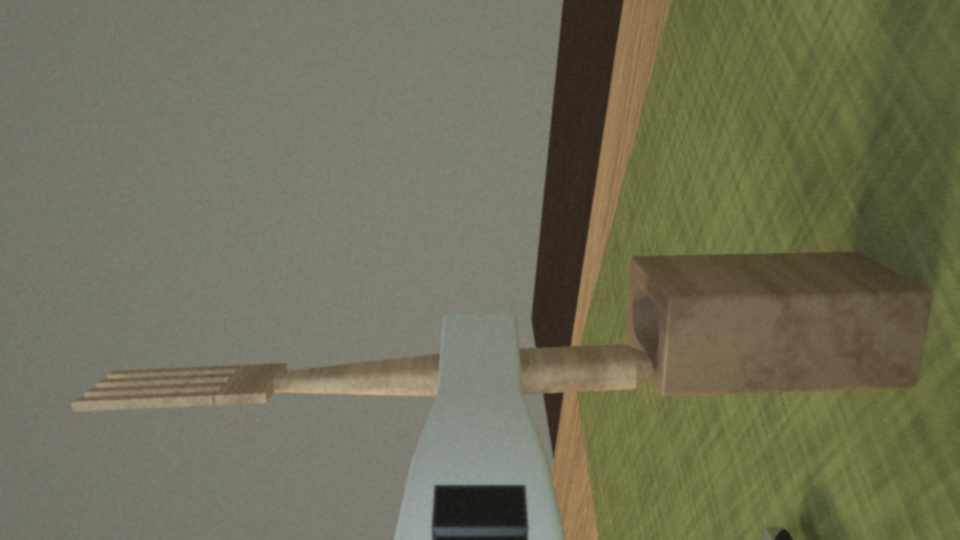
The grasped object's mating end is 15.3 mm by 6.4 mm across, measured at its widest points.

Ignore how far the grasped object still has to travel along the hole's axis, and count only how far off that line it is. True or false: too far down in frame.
True
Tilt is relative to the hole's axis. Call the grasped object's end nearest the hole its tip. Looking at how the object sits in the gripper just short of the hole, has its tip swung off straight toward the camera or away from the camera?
Its tip has swung 3.6° toward the camera.
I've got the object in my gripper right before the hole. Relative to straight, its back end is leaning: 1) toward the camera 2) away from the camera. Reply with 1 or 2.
2
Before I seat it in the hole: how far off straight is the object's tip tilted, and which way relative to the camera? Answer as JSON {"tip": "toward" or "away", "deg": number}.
{"tip": "toward", "deg": 3.6}
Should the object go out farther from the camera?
Yes
